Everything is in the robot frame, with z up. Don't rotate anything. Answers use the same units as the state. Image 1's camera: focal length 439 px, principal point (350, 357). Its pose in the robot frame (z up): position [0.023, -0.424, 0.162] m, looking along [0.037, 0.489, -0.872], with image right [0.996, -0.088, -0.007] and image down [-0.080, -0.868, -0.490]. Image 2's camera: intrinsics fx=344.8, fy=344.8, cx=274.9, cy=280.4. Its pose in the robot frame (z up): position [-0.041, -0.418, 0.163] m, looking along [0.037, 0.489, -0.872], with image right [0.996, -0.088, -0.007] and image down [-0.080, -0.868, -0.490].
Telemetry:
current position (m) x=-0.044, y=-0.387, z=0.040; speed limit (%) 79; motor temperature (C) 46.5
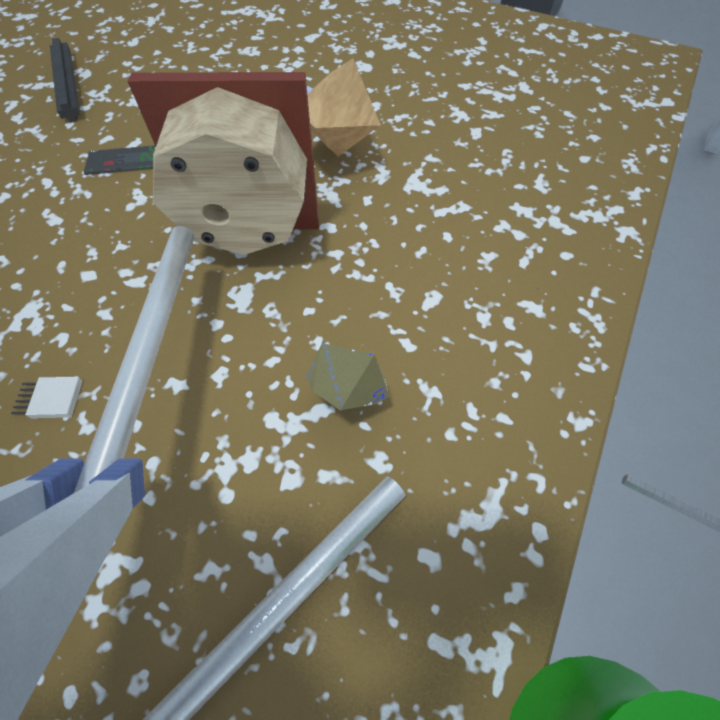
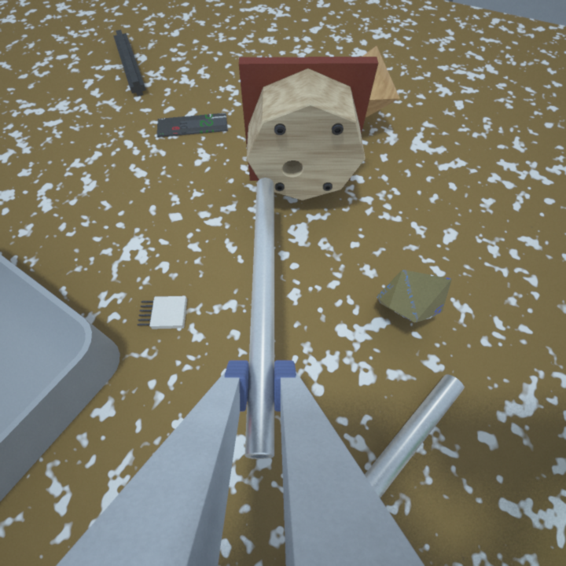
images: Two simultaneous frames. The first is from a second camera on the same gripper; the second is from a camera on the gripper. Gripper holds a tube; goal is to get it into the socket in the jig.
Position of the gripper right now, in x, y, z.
x=-0.044, y=-0.387, z=0.040
